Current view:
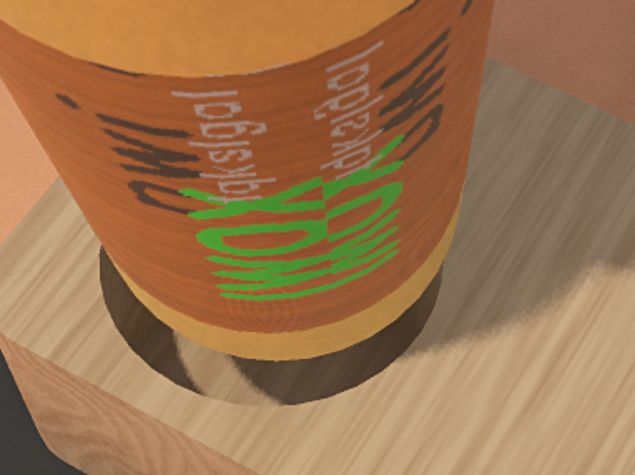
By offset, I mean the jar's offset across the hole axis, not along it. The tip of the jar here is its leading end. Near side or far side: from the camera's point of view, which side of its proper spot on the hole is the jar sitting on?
Near side
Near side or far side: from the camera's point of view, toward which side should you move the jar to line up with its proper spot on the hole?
Far side
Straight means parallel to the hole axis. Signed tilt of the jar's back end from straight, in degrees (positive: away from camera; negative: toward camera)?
-16°
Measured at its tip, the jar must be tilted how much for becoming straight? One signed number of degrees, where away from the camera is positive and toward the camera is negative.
-16°
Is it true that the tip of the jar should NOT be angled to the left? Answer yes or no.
no
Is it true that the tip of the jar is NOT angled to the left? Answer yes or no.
yes
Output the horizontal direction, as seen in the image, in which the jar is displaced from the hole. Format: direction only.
right
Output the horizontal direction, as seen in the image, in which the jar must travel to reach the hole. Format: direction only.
left
